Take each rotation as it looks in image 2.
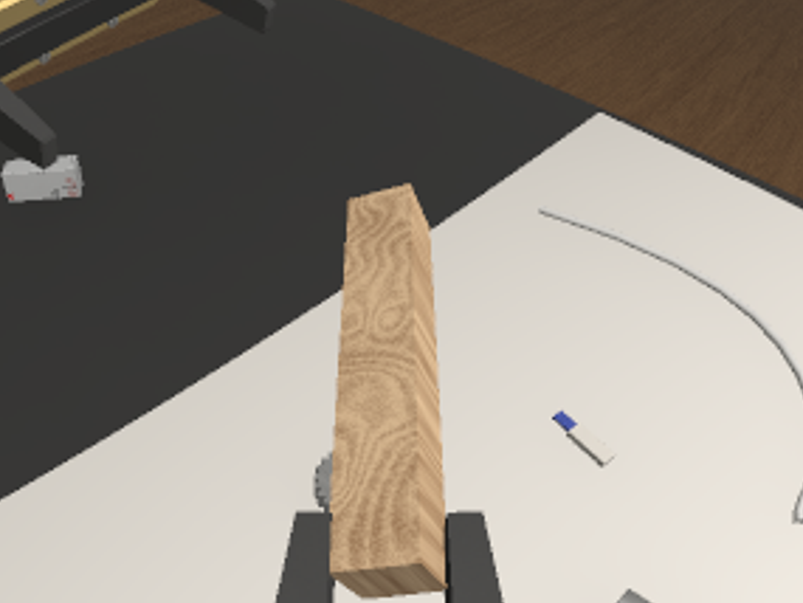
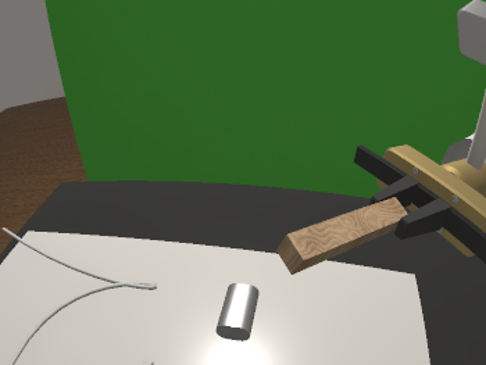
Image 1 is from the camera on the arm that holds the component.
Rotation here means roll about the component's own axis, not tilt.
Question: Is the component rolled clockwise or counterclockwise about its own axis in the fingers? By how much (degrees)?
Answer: 20 deg clockwise
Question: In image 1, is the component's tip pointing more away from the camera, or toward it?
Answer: away
